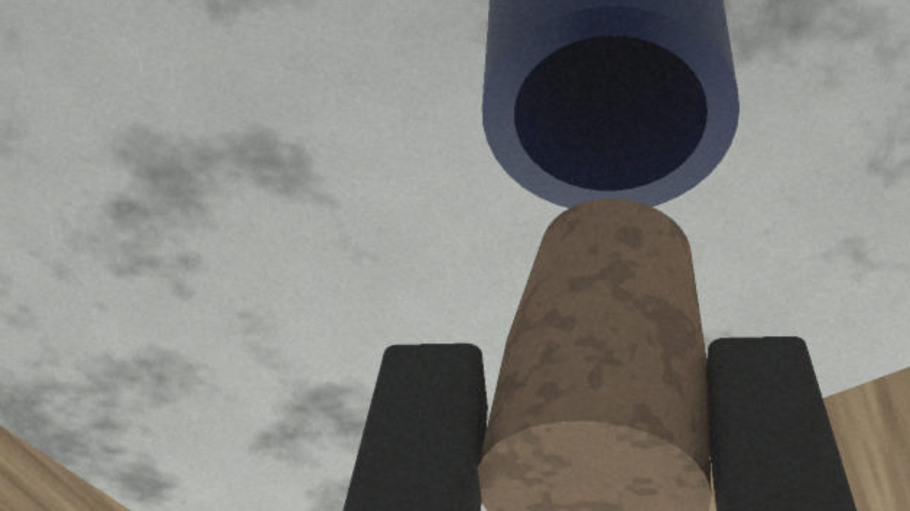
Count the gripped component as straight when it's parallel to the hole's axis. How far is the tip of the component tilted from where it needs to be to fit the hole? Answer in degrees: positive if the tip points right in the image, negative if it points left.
+6°

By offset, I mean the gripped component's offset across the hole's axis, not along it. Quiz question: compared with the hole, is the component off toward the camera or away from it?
Away from it

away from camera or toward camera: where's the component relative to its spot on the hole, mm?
away from camera, 10 mm

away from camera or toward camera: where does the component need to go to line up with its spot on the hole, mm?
toward camera, 10 mm
